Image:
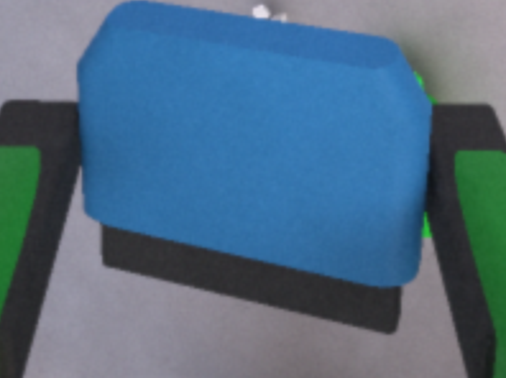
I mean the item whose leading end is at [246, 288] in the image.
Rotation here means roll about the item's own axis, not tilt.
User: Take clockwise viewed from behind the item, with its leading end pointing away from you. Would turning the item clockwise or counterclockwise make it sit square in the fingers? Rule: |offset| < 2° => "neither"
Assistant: Counterclockwise
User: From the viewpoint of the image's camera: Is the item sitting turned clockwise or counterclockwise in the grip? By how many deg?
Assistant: 18° clockwise
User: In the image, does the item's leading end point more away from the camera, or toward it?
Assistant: Away
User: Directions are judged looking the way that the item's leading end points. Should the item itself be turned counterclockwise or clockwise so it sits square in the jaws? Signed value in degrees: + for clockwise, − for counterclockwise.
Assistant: -18
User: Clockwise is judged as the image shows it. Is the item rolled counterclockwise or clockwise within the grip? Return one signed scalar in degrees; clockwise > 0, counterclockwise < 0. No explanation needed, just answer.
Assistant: 18
